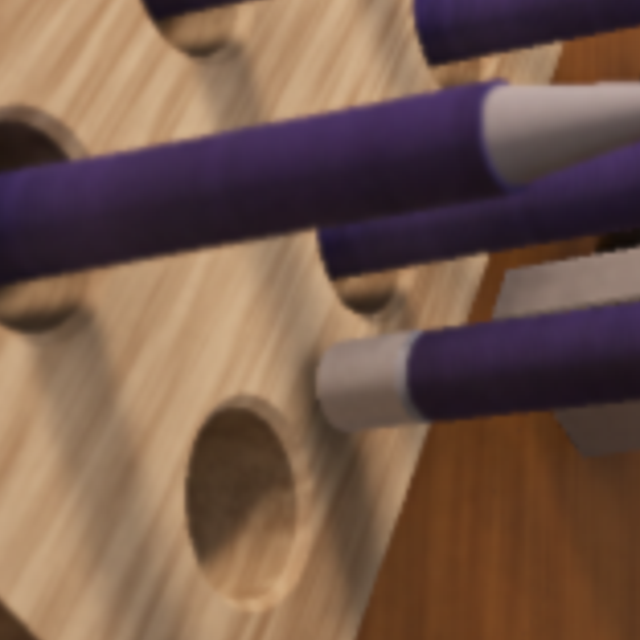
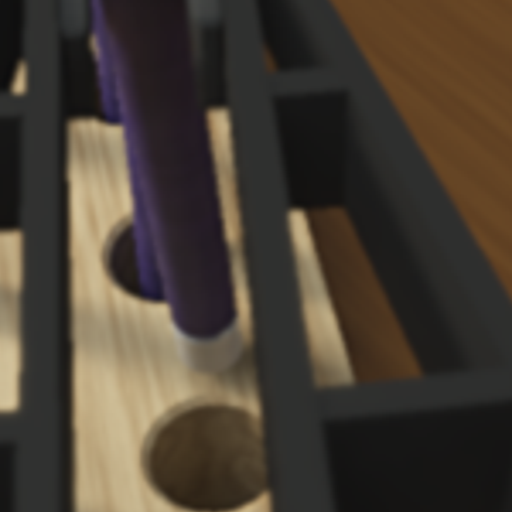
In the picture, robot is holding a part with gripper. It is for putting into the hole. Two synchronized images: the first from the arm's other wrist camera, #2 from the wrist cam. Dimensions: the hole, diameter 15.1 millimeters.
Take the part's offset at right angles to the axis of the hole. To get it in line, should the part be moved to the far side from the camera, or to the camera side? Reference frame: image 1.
To the camera side, 11.1 mm.
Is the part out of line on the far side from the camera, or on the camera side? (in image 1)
On the far side from the camera, 11.1 mm.
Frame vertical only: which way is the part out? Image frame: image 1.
Toward the top
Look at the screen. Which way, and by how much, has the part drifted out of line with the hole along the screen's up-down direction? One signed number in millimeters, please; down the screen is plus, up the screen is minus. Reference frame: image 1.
-8.0 mm
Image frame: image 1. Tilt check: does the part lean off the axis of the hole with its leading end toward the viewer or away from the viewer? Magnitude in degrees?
Away, 7.6 degrees
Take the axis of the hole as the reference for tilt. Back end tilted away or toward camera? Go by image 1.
toward
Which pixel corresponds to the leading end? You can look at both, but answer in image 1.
(338, 386)
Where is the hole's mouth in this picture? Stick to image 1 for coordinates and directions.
(252, 501)
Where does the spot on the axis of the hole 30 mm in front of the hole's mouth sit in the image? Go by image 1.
(608, 448)
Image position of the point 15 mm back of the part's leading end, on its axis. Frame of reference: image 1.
(490, 368)
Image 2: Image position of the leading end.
(210, 348)
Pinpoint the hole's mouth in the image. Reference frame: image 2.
(214, 454)
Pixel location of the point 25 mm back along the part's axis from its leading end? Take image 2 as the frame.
(190, 241)
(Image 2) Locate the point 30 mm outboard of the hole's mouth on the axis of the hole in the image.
(203, 299)
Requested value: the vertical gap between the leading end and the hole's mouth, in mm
1.8 mm
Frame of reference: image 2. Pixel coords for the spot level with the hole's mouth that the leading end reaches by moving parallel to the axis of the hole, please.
(211, 357)
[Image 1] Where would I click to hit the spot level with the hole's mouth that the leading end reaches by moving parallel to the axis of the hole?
(319, 390)
